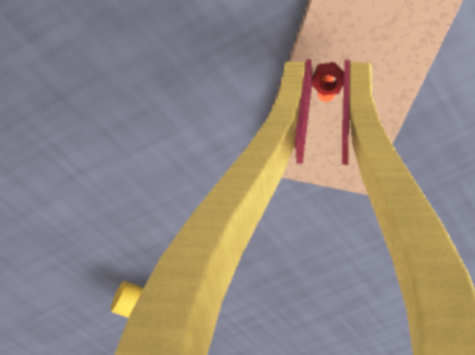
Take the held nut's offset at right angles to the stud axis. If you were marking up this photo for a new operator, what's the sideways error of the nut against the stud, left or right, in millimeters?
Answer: Right, 1.6 mm
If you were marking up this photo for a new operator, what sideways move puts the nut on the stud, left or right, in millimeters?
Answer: Left, 1.6 mm
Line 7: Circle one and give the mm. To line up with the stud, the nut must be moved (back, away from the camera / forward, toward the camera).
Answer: Back, away from the camera, 9.0 mm
